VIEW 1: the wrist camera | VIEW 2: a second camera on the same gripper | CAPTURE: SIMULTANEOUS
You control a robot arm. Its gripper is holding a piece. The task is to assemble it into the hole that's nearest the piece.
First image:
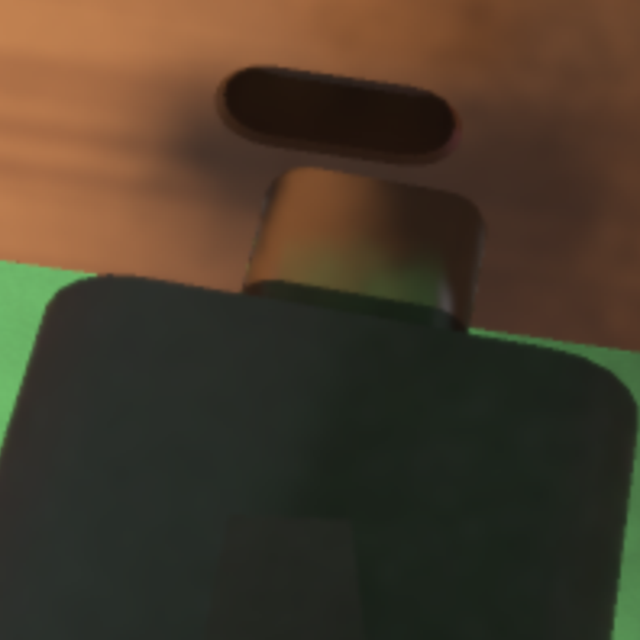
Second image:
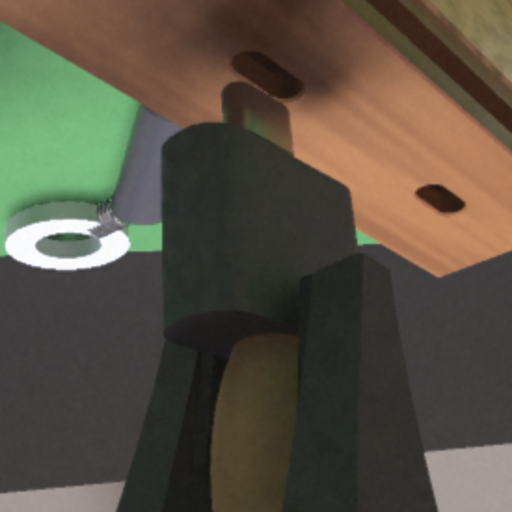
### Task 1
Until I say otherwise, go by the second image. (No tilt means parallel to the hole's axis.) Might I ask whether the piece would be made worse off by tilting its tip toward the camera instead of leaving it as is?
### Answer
Yes
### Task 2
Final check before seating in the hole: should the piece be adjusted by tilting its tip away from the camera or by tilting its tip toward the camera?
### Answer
It should be adjusted by tilting its tip 2° away from the camera.
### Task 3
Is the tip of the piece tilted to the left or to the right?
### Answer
The tip is tilted to the left.
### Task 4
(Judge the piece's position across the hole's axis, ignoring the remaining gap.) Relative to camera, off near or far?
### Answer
Near
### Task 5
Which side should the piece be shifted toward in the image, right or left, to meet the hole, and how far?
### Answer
Right, 1.7 mm
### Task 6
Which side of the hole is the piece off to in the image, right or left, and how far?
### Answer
Left, 1.7 mm
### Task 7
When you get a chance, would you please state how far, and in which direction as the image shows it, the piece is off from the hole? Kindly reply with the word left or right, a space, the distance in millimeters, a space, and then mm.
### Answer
left 1.7 mm
